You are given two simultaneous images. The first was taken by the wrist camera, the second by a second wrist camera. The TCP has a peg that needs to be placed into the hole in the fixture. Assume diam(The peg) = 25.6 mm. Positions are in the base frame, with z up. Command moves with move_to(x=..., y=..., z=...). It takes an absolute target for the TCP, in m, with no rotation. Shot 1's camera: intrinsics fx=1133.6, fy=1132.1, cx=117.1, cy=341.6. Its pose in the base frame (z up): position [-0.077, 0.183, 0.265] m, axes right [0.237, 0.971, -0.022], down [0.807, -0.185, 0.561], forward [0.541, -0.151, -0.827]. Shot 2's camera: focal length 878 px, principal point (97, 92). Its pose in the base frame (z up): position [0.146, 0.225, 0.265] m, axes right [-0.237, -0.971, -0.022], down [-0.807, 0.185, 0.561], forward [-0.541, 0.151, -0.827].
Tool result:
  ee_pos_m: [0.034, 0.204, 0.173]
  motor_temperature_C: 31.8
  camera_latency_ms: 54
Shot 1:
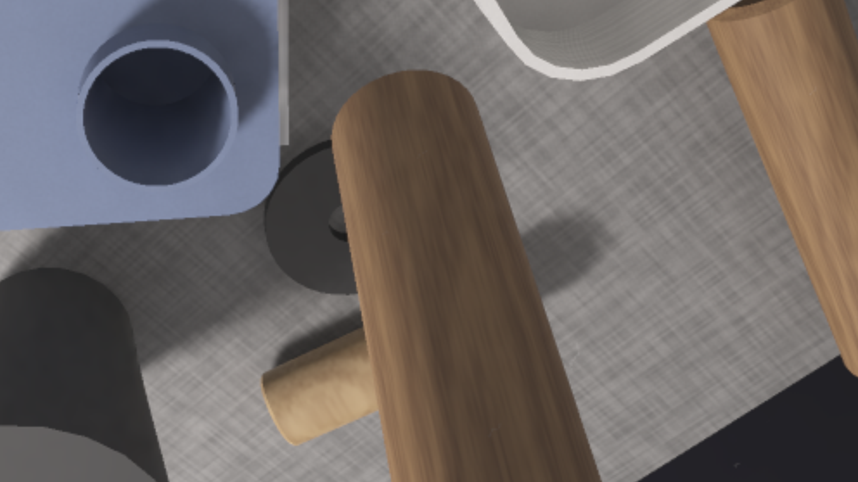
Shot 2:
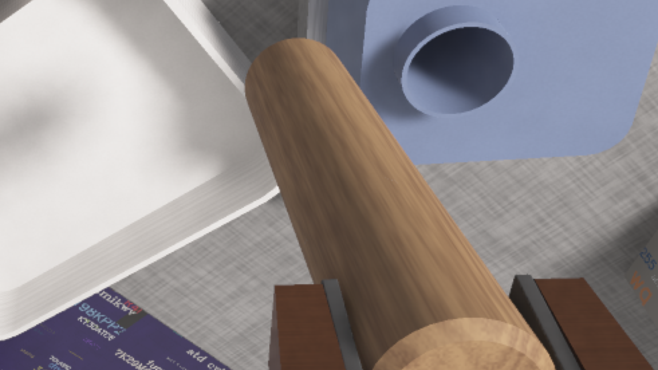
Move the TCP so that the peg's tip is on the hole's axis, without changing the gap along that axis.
move_to(x=0.025, y=0.161, z=0.173)

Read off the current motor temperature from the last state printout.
31.8 C

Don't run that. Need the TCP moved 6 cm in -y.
move_to(x=0.034, y=0.144, z=0.173)
